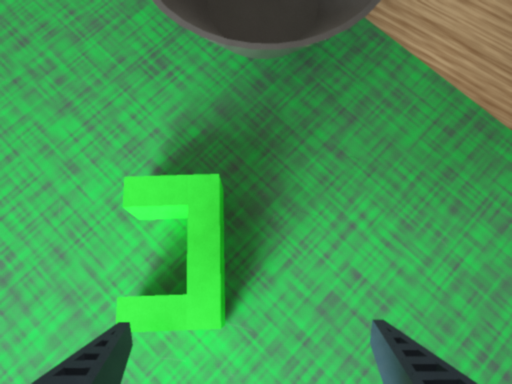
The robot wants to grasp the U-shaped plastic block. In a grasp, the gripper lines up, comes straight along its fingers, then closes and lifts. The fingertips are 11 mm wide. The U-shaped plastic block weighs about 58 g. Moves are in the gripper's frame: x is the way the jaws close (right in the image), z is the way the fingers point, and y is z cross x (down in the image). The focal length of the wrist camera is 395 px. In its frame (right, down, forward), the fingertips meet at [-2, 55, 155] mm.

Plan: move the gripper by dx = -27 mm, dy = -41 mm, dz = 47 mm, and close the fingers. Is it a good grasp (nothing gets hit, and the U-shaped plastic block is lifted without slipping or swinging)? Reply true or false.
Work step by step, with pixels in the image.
Open fingertips: [93, 193] and [293, 192]
Their height above the table: 40 mm
Way in: clear.
Between the pads: nothing. They close 8 mm short of it.
Answer: false
